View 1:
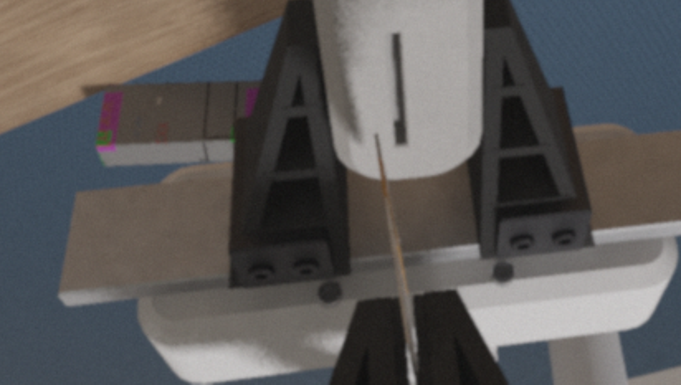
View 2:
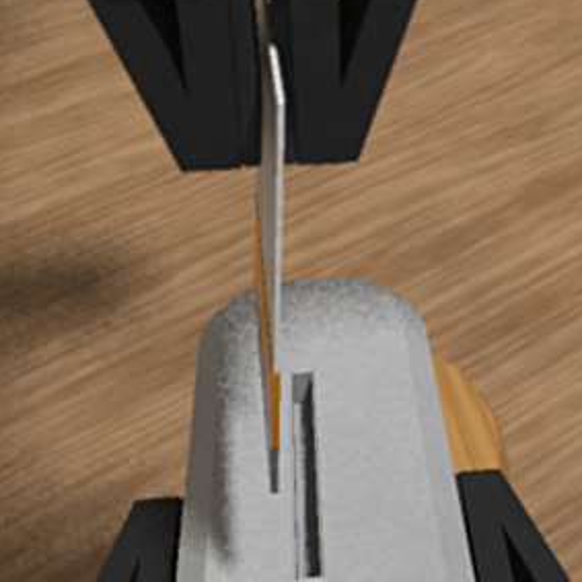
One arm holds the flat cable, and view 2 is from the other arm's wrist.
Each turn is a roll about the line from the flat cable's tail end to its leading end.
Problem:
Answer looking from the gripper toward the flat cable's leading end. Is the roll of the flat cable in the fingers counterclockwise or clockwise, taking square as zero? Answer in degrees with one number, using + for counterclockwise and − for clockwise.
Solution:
4
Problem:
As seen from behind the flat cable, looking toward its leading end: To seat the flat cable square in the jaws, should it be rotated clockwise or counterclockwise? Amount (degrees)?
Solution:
4° clockwise
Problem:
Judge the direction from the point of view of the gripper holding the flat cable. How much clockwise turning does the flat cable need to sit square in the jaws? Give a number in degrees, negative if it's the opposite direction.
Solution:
4
